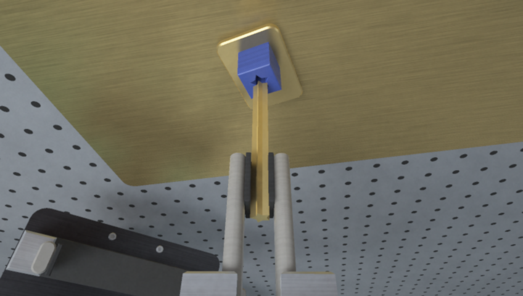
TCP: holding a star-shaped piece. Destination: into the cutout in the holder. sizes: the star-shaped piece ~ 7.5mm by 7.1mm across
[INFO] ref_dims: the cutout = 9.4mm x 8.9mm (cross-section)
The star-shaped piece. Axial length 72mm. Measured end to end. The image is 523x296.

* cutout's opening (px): (260, 82)
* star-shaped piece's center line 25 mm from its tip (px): (261, 123)
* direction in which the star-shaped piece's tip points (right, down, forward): [0.00, -0.78, 0.62]
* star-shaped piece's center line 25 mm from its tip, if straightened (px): (262, 122)
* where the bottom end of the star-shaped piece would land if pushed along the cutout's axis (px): (261, 84)
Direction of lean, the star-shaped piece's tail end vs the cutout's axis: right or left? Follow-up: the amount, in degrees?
1 degree left
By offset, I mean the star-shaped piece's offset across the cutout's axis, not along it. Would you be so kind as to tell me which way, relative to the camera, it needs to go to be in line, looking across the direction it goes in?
Toward the camera
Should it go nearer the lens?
Yes
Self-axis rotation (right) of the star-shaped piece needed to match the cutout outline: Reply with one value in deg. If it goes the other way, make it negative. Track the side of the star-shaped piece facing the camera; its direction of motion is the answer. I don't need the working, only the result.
-2
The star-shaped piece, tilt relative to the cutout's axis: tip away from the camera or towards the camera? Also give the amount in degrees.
0 degrees
